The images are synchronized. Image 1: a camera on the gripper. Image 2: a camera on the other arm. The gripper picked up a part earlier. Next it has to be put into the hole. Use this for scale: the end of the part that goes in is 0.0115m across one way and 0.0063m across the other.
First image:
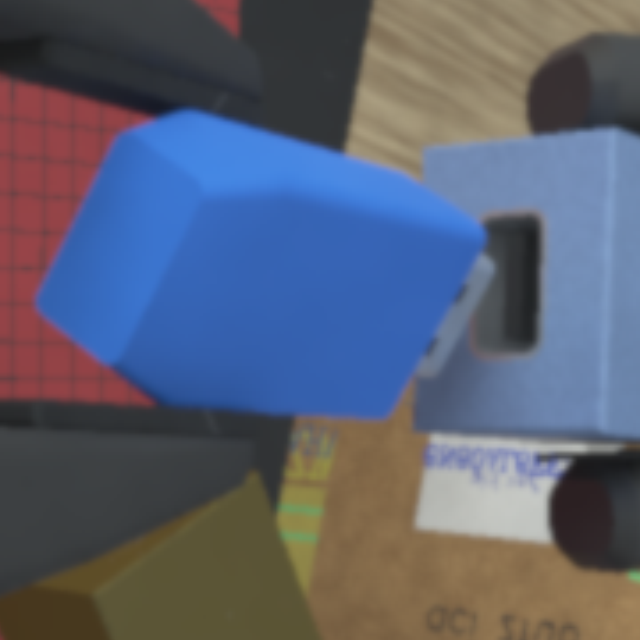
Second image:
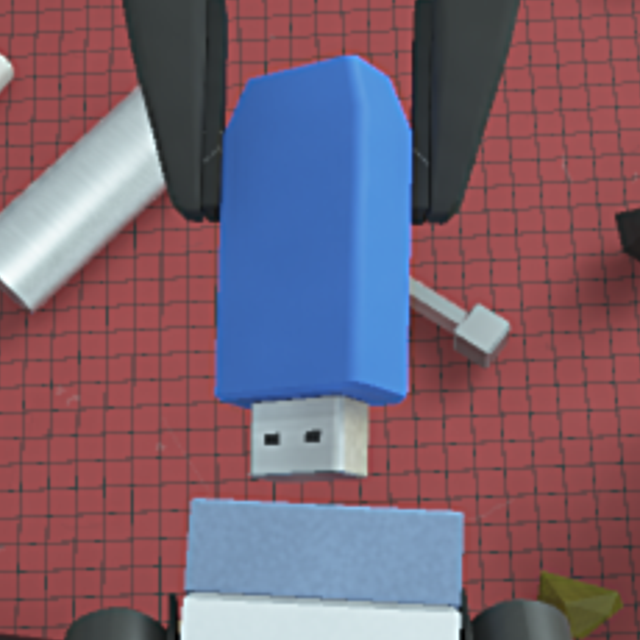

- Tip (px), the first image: (440,305)
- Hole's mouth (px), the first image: (508,284)
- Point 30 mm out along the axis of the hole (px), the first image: (272,234)
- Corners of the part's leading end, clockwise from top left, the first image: (445,228), (500,265), (434,382), (381,343)
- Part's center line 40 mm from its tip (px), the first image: (141,252)
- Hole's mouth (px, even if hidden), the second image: (327,528)
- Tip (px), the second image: (308,478)
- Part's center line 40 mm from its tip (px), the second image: (317,103)
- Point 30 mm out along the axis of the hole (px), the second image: (343,252)
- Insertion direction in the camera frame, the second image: [-0.06, 0.98, -0.20]
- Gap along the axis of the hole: 5.9 mm
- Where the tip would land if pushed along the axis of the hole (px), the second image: (304,533)
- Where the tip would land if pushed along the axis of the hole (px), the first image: (480,312)

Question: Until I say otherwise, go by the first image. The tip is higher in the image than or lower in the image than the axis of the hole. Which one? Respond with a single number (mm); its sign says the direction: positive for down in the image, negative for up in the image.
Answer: 2.9

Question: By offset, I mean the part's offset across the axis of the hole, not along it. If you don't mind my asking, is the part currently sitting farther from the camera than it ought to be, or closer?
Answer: farther

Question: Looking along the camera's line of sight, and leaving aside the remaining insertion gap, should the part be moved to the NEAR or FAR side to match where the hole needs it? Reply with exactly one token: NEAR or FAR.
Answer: NEAR

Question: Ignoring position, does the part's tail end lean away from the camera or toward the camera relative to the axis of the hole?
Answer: Toward

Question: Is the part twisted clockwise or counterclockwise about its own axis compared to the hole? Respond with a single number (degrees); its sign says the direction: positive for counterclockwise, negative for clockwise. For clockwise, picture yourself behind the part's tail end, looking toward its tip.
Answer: -31.6

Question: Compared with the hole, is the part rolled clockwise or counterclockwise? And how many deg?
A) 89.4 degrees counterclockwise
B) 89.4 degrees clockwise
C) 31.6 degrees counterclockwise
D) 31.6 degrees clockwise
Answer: D

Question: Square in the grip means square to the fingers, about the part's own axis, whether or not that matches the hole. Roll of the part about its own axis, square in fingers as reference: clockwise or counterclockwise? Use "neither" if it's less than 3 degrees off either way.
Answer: Clockwise

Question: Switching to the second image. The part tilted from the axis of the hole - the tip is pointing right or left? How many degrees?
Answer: Right, 1.9 degrees

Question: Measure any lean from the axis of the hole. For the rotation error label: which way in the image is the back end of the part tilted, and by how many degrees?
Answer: Left, 1.9°
